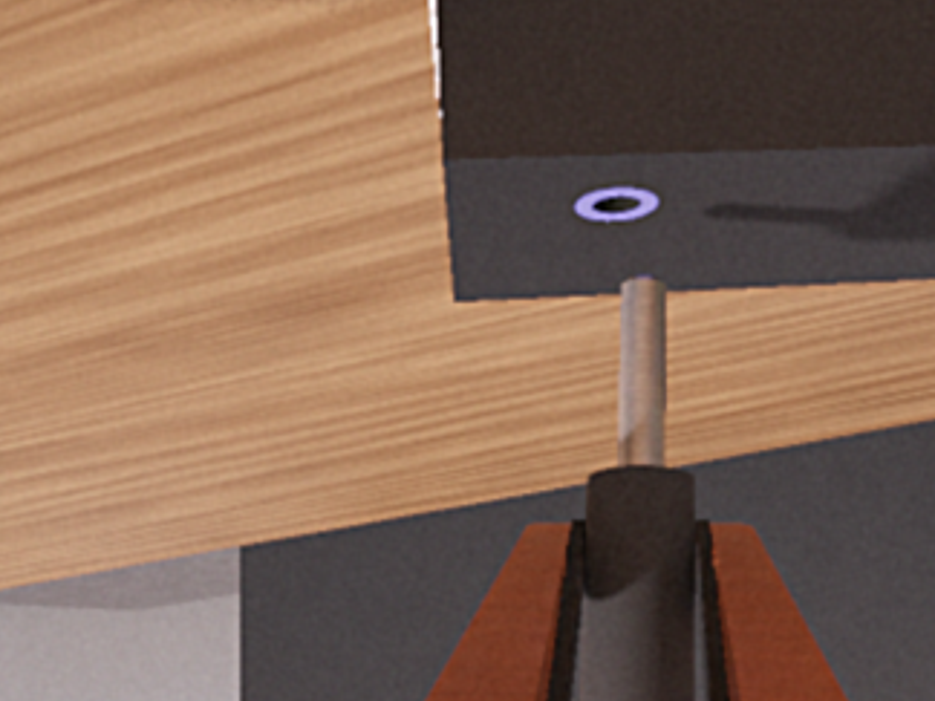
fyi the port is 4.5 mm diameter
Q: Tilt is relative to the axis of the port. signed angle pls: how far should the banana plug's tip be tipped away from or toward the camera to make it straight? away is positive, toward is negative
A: -5°
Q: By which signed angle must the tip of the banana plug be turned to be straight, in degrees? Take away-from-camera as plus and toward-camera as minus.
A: -5°
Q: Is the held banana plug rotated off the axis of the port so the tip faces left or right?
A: right
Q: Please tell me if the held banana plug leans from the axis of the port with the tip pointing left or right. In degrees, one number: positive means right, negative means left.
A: 6
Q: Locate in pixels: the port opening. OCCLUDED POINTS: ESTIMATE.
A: (616, 204)
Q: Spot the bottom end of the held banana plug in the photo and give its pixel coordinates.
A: (644, 281)
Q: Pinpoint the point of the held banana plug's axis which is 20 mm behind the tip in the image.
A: (641, 503)
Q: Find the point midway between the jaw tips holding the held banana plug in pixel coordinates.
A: (640, 543)
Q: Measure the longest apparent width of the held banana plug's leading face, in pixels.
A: 32
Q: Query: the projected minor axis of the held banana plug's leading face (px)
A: 12
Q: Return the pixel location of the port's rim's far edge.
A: (617, 213)
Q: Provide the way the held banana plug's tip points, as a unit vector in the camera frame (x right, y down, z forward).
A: [-0.01, -0.93, 0.38]
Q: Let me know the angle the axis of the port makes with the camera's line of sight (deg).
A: 68
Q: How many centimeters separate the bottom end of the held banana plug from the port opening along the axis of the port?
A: 0.74 cm
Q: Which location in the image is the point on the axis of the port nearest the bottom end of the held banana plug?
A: (623, 282)
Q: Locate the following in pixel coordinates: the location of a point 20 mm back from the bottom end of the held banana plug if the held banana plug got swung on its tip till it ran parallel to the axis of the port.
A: (664, 506)
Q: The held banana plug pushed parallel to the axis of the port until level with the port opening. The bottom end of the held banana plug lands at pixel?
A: (637, 204)
